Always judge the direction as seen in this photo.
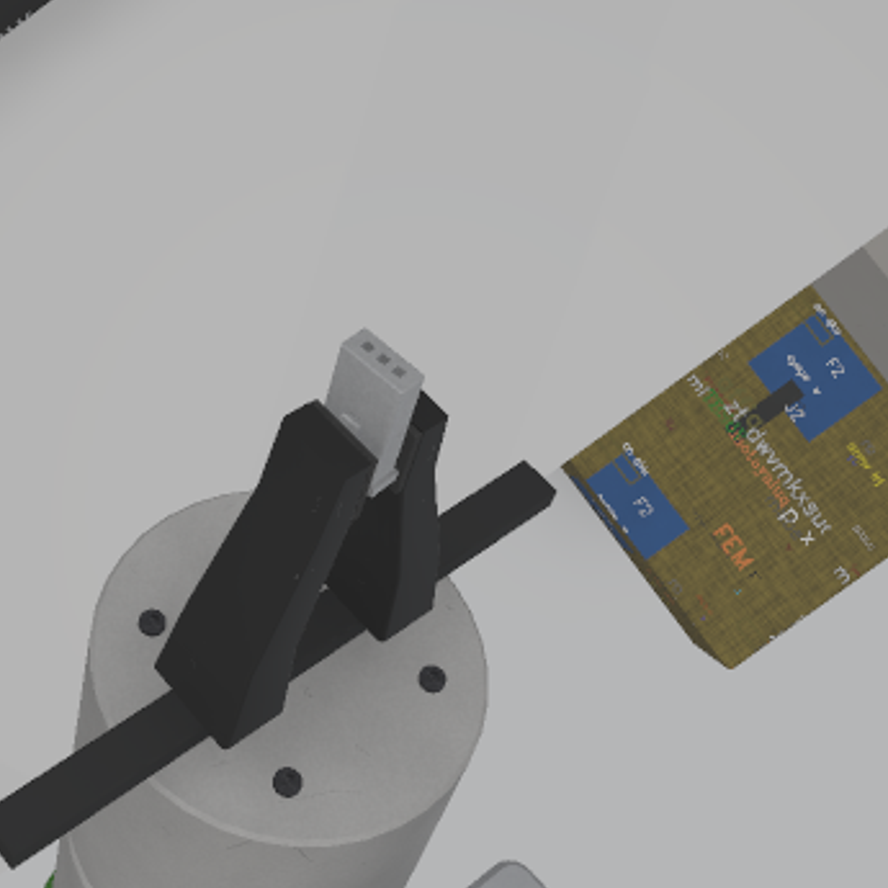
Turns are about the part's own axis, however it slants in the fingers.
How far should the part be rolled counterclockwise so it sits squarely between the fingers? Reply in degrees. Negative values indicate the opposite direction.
-5

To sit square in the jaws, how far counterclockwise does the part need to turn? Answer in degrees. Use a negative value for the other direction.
-5
